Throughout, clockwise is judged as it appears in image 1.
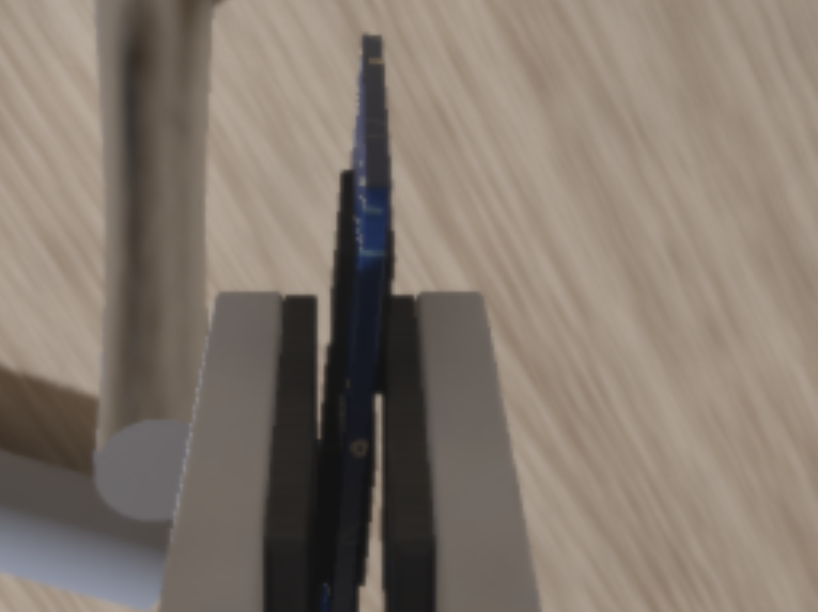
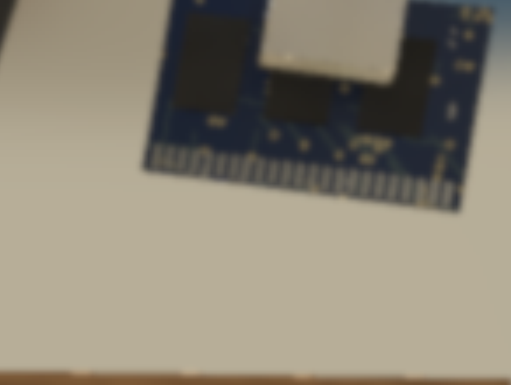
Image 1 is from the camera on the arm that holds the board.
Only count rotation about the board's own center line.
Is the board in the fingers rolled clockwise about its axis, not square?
yes
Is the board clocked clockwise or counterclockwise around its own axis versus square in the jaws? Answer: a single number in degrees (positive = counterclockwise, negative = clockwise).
-4.6
